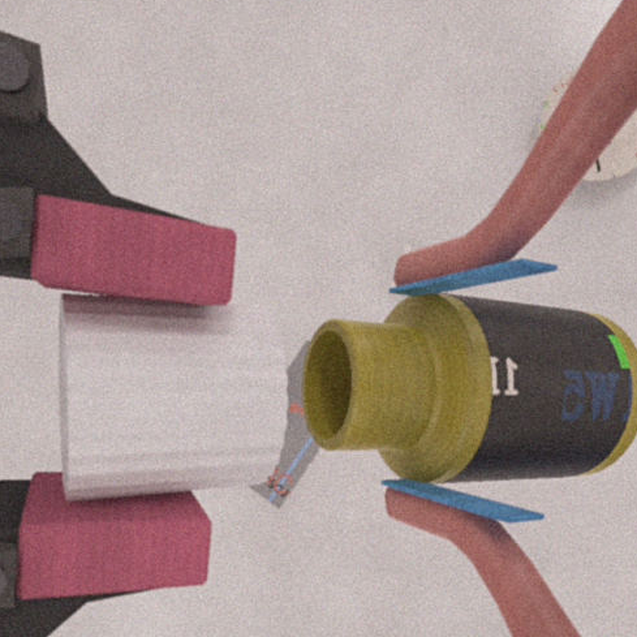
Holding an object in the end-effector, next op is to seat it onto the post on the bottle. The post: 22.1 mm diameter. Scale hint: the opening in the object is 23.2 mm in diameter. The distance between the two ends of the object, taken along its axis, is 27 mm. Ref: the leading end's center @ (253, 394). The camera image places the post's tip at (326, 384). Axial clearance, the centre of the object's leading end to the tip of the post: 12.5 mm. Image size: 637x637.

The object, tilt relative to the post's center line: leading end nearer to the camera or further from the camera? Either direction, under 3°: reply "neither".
neither
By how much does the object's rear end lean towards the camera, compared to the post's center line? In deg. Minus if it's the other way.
1
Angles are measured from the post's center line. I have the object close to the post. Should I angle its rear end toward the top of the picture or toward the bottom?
Top
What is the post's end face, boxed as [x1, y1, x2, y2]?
[301, 321, 356, 448]
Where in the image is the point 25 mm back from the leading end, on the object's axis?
(82, 397)
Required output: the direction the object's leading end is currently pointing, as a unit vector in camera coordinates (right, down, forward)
[0.89, -0.02, 0.45]
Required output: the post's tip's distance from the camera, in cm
9.8 cm
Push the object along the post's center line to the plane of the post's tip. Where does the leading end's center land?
(325, 396)
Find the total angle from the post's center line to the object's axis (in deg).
2°
